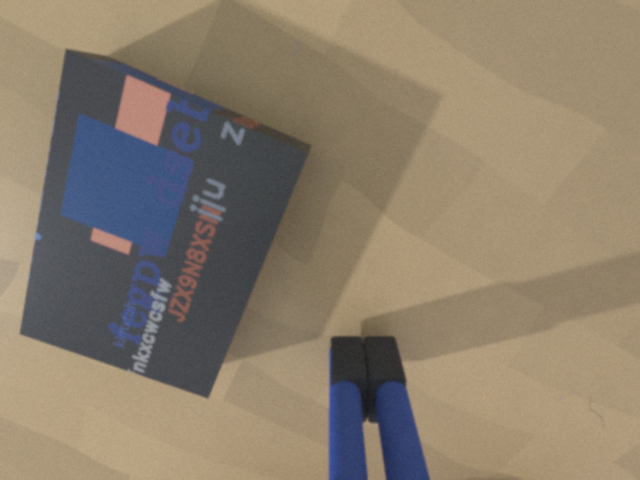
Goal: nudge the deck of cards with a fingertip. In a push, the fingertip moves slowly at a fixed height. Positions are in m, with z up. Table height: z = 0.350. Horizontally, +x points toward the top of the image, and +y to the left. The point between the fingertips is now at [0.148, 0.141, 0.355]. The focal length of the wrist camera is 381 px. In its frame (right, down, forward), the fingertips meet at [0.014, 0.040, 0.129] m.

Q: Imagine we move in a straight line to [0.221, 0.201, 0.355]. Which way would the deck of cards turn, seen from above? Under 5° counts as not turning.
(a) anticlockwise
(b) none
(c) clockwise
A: a
